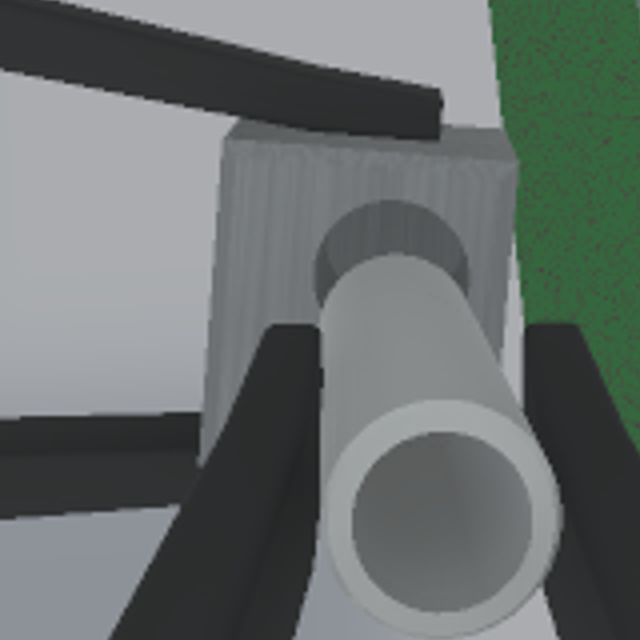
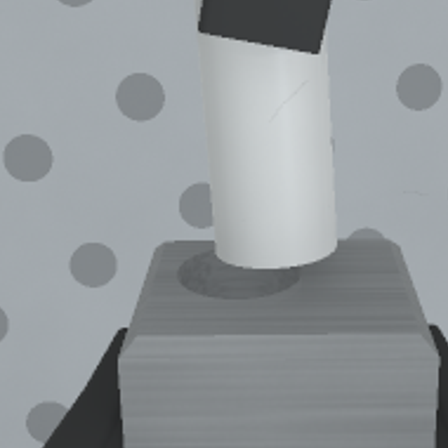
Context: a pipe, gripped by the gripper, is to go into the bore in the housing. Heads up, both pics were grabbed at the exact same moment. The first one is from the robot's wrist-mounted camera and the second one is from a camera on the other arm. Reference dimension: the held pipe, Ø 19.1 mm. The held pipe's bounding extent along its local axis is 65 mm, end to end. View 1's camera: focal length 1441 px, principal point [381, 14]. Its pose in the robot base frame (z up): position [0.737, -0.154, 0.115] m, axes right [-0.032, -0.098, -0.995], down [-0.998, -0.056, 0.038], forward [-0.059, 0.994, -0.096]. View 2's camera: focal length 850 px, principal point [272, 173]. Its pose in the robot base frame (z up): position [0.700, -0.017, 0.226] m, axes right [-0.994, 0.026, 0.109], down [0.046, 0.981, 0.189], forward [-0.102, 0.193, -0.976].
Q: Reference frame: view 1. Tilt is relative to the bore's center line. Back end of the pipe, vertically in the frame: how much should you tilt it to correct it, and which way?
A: 3°, down
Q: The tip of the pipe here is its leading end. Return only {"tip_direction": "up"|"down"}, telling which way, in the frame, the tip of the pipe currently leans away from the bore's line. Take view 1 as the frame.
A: {"tip_direction": "down"}
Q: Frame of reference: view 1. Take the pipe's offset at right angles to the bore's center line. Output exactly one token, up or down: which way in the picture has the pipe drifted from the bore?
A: down
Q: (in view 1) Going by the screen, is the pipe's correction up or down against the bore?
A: The correction is up on the screen.
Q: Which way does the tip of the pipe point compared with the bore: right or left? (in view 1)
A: Left
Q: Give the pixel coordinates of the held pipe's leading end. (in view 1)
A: [395, 331]
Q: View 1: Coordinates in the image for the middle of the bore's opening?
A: [391, 277]
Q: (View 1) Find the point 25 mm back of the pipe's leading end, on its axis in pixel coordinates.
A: [409, 385]
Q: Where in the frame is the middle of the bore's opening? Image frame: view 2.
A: [239, 271]
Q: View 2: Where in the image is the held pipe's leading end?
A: [276, 246]
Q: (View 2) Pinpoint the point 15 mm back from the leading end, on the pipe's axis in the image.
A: [269, 154]
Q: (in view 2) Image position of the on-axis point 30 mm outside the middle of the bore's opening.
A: [234, 84]
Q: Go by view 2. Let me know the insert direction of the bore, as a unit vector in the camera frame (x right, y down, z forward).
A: [0.01, 0.95, 0.31]
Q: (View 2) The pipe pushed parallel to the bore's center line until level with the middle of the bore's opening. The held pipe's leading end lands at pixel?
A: [276, 267]
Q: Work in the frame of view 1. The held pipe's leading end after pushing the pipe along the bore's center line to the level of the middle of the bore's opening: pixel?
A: [396, 323]
